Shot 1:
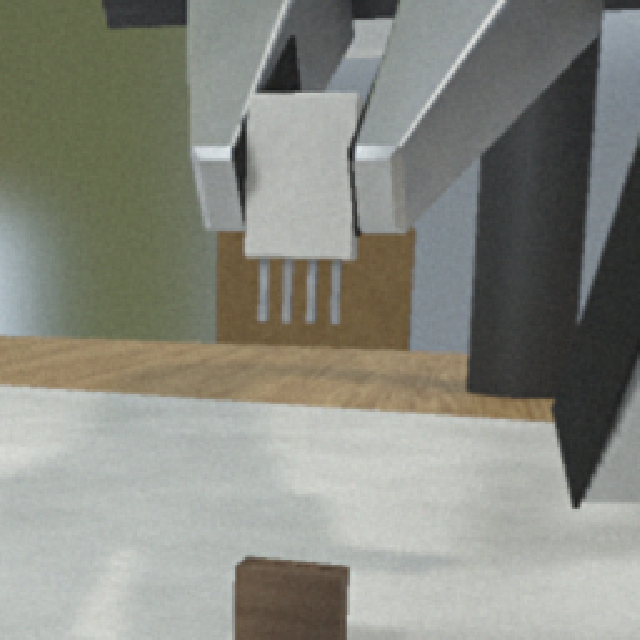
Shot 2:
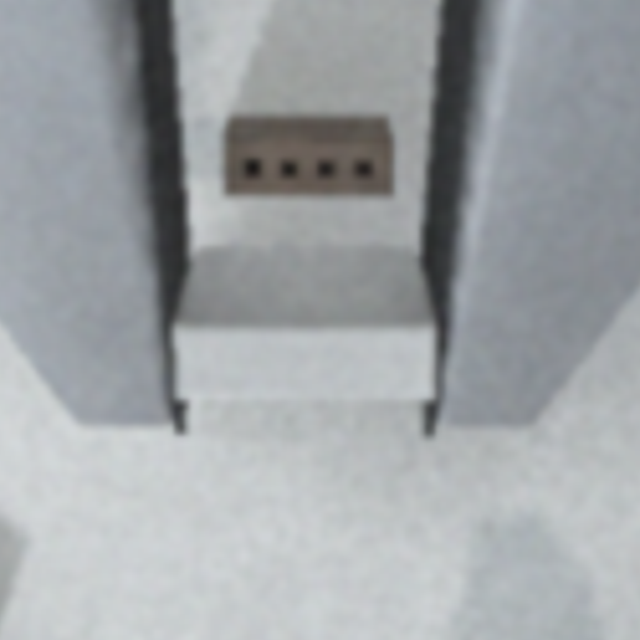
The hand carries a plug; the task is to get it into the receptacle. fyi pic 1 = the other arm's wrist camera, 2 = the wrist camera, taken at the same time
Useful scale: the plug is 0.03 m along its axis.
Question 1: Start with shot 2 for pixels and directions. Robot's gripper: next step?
It's lined up and straight, so guide it straight in.
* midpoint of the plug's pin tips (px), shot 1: [299, 322]
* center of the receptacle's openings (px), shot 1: [292, 564]
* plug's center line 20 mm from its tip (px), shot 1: [303, 174]
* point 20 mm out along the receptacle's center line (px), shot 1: [296, 430]
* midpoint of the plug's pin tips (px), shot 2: [305, 249]
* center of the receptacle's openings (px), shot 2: [307, 168]
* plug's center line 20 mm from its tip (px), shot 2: [305, 317]
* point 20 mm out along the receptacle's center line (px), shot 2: [308, 209]
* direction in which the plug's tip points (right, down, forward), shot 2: [-0.01, -0.33, 0.95]
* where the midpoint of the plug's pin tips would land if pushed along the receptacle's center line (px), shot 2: [306, 168]
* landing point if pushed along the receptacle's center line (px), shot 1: [291, 564]
